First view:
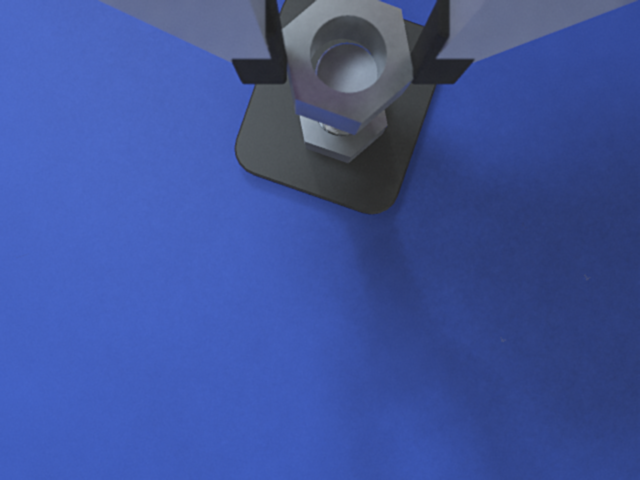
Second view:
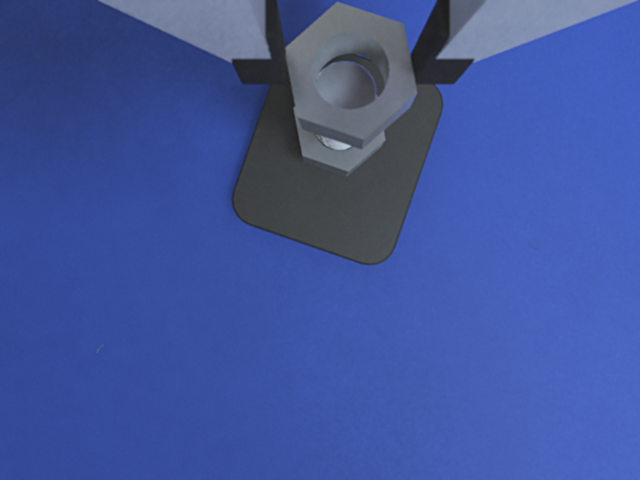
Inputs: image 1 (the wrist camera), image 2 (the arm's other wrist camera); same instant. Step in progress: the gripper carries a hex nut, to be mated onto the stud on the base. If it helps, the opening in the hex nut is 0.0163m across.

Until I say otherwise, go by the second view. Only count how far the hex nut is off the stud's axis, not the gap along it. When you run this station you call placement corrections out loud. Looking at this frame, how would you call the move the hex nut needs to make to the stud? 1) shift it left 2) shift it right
1
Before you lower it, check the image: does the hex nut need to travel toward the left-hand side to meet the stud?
Yes
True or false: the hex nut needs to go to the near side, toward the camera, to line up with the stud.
True
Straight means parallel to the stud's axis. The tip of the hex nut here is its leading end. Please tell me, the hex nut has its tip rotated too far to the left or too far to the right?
Too far to the right.
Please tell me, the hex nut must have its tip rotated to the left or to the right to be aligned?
To the left.
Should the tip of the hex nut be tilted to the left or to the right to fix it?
The tip should be tilted to the left.
